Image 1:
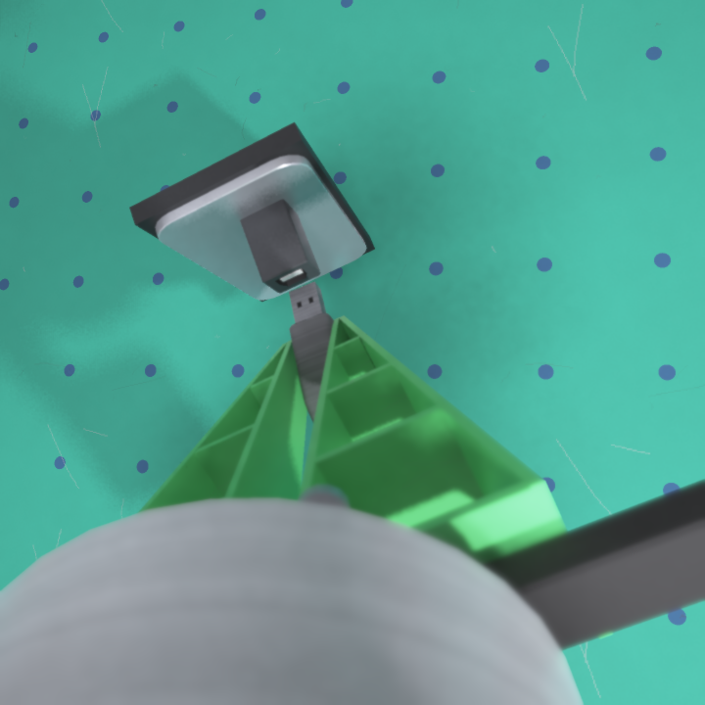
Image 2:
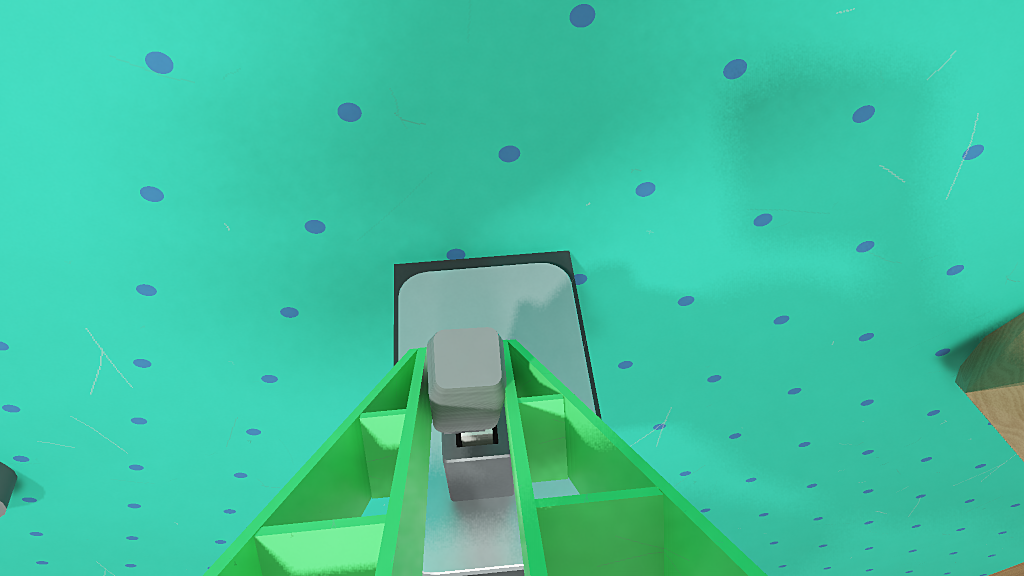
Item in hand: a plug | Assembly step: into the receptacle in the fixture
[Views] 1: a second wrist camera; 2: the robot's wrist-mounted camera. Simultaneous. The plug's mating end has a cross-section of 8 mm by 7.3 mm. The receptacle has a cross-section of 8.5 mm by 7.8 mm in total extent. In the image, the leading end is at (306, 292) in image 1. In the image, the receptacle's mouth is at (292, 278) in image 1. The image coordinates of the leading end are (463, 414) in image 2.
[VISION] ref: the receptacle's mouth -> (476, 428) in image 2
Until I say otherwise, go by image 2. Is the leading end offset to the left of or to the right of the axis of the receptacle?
Left

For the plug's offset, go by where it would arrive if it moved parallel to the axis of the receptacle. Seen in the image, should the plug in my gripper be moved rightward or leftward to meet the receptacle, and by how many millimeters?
Rightward, 2.2 mm

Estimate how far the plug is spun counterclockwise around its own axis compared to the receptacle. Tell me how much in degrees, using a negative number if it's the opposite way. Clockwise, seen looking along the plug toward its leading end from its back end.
0

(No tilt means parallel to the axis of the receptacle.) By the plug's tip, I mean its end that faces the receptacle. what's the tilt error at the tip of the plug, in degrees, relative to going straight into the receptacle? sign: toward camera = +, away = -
-17°

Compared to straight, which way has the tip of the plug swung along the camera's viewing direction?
Away from the camera

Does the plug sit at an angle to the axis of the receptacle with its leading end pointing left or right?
Left

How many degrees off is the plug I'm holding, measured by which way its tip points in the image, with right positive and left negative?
-3°
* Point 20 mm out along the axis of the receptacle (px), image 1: (316, 341)
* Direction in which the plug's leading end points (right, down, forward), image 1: [-0.21, -0.84, 0.50]
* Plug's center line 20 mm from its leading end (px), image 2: (465, 391)
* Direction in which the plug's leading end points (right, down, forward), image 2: [-0.08, 0.36, 0.93]
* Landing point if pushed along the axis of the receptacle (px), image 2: (465, 427)
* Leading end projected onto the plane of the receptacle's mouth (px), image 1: (300, 275)
